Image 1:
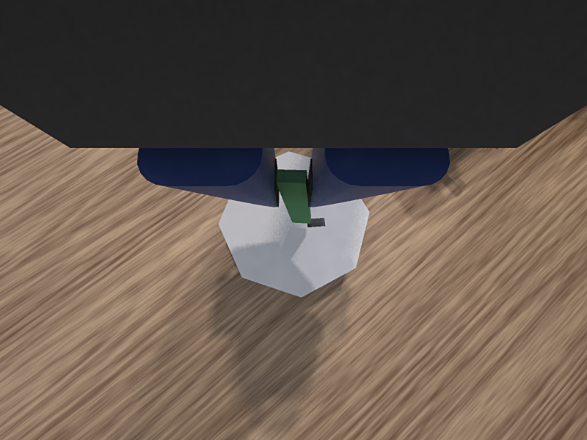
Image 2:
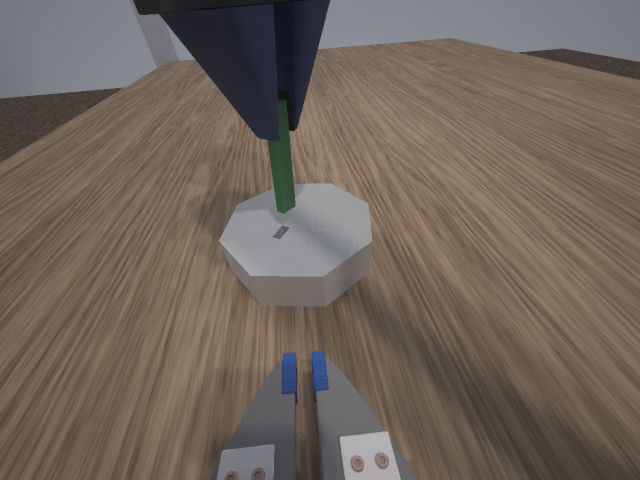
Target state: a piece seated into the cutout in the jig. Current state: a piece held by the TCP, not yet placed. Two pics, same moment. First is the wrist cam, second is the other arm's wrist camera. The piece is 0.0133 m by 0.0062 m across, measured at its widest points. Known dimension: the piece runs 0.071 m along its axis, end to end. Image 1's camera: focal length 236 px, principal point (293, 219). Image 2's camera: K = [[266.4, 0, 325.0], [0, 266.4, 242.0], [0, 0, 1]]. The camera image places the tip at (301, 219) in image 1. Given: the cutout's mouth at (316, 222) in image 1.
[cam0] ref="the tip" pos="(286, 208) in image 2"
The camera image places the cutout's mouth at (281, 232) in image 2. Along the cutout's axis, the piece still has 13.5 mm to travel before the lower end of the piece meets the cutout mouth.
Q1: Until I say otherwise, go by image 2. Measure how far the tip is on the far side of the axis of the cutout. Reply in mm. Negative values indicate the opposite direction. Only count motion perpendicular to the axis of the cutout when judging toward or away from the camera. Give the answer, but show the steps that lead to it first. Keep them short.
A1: Image 2: tip at (286, 208), cutout at (281, 232)
Image 1: tip at (301, 219), cutout at (316, 222)
Let g be the gap along the axis, d the offset away from image 2's camera, and s the offset to the right in image 2
s ≈ 7.4 mm
In image 2 it looks 16.2 mm out along the axis: 0.77 g + 0.64 d - 0.02 s = 16.2
In image 1 it looks -1.0 mm out along the axis: 0.28 g - 0.86 d + 0.43 s = -1.0
Solving: g = 13.5 mm, d = 9.3 mm
=> 9.3
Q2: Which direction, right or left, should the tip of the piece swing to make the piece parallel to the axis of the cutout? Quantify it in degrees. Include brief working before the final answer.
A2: Tip at (286, 208)
30 mm back along its center line: (282, 169)
If it were straight, that would be at (279, 171)
The difference has a component of 2.7 px right
At about 1.52 px/mm, that's 2.7 / 1.52 = 1.8 mm
Its top leans asin(1.8 / 30) = 3° that way, so its tip points left
=> right, 3°
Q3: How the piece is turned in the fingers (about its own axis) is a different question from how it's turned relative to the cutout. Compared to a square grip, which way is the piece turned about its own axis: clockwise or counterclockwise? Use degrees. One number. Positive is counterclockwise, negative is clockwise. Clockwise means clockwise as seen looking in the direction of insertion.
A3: -5
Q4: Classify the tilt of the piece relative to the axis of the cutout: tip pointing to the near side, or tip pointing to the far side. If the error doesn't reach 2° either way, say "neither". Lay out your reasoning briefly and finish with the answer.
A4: If it were straight, the piece would be seen about 55° from end-on
It's seen about 60° from end-on
Its top leans 60 - 55 = 5° to the far side, so its tip points to the near side
=> near side
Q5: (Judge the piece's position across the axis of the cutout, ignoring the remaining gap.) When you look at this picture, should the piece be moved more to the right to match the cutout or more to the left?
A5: left
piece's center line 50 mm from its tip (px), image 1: (295, 193)
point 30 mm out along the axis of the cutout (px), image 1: (320, 210)
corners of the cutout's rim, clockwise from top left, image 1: (306, 219), (324, 217), (325, 226), (307, 227)
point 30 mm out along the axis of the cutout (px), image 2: (273, 198)
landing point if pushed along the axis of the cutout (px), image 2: (289, 223)
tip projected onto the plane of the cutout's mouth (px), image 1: (301, 223)
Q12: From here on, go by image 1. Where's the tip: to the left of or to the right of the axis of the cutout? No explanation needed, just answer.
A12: left
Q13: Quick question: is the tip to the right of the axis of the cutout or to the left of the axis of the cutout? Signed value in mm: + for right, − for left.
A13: -11.2
